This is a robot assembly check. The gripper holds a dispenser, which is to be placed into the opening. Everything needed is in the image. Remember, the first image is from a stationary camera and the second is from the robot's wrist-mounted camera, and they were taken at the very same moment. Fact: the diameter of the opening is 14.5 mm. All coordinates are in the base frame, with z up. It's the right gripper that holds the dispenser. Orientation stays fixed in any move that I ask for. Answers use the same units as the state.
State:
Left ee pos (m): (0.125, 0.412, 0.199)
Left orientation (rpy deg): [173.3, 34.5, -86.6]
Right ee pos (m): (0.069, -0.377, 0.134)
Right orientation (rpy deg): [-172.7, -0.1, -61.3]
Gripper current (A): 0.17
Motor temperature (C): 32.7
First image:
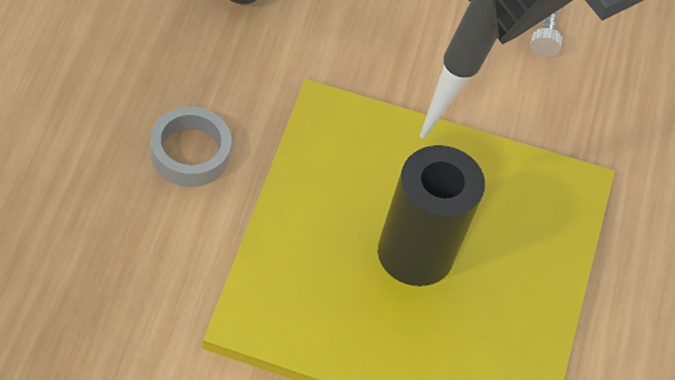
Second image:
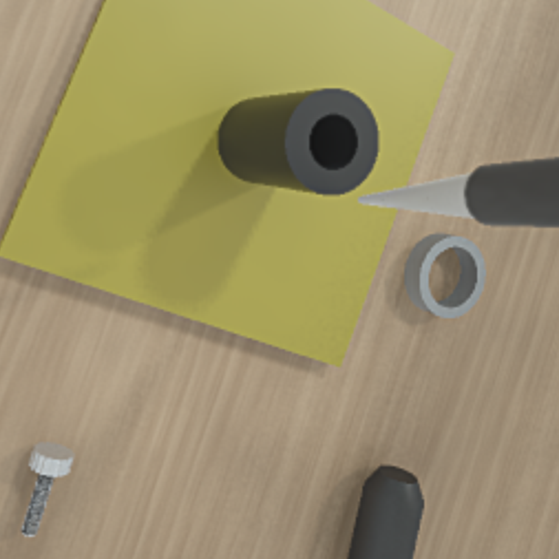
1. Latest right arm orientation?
[-172.7, -0.1, -61.3]
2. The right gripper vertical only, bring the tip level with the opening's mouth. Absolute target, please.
(0.069, -0.377, 0.129)
